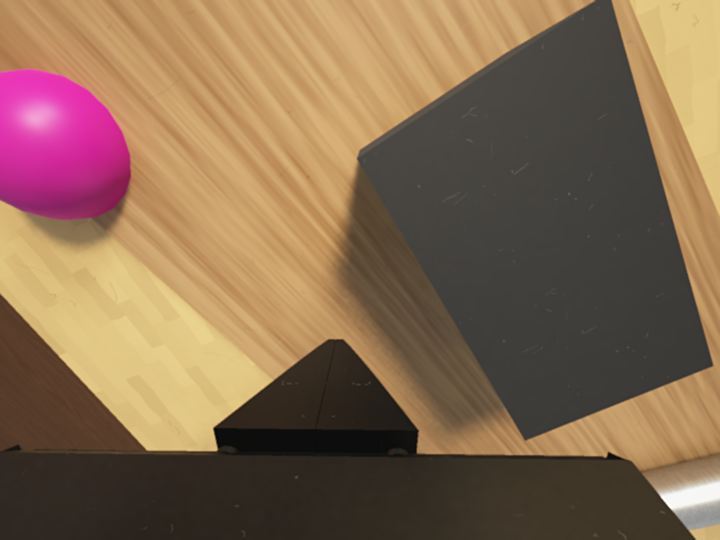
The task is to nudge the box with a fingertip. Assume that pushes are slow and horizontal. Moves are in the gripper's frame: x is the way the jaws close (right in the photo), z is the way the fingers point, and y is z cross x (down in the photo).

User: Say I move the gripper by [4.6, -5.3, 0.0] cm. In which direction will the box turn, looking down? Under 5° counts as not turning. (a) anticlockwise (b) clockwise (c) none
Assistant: b

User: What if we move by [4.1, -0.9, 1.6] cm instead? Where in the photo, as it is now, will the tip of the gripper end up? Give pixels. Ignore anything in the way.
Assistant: [440, 308]

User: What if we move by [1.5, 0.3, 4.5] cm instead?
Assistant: [373, 300]

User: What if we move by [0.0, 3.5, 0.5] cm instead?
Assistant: [339, 411]
